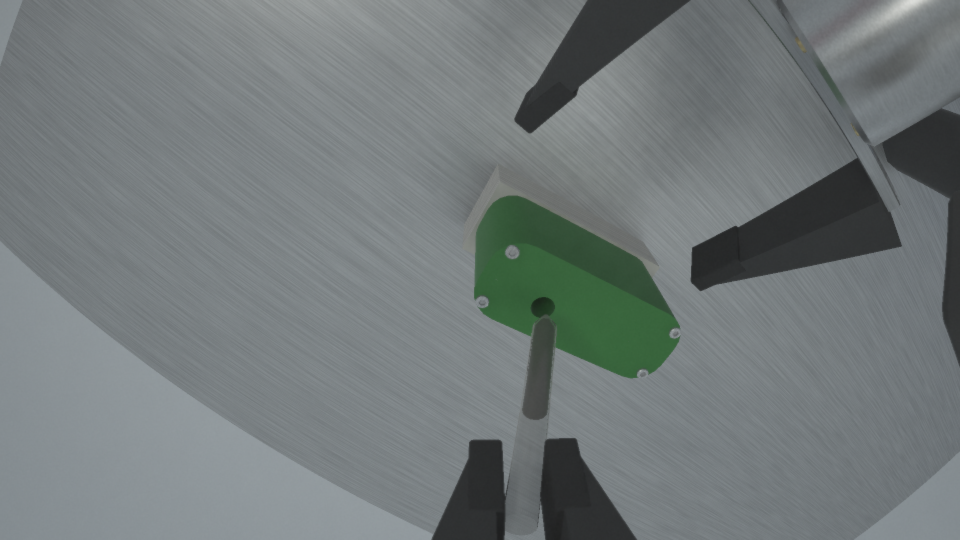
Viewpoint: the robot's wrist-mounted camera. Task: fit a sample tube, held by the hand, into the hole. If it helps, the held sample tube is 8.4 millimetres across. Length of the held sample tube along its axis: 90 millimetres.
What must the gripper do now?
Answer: Swing the sample tube's tail end 9° right, pivoting on its tip. Then slide it straight in.
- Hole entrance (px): (542, 307)
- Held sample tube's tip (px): (546, 316)
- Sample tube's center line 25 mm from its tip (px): (541, 358)
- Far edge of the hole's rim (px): (544, 317)
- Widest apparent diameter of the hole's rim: 24 px
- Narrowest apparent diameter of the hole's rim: 21 px
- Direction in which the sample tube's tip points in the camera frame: [0.17, -0.45, 0.88]
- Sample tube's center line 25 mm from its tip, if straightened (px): (554, 358)
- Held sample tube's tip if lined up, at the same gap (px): (544, 318)
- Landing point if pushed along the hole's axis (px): (543, 306)
